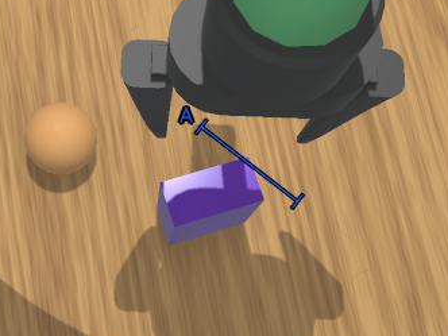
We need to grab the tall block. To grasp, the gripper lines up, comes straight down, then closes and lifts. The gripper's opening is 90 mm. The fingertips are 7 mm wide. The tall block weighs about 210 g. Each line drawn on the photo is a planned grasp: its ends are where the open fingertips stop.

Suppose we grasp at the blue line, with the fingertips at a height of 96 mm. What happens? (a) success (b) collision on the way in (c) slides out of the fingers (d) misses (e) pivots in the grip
c
